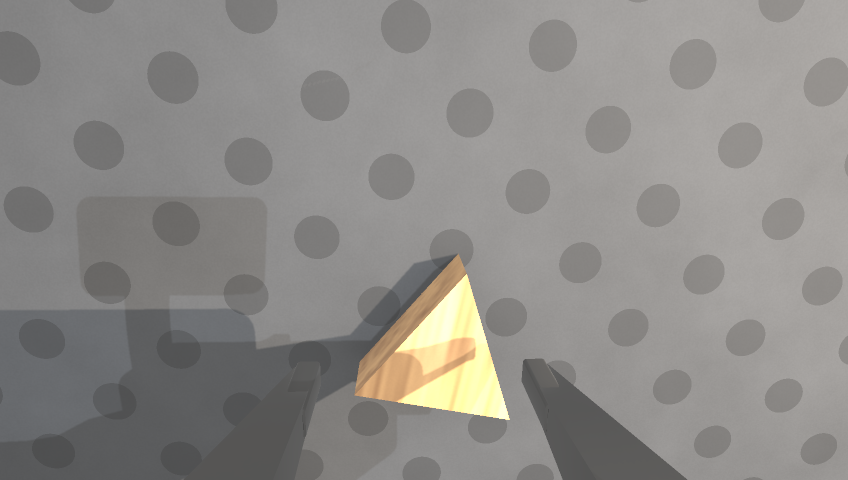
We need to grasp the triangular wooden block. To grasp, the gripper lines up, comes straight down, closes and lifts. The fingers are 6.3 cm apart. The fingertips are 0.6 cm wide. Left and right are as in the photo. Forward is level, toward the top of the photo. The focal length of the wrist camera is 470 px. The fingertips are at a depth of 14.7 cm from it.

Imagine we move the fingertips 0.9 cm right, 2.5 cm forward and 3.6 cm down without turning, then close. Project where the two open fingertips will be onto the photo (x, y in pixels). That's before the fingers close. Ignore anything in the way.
(356, 259) and (524, 259)

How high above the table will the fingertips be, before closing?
1.3 cm

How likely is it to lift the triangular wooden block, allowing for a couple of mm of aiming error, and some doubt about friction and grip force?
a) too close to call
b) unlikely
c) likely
a
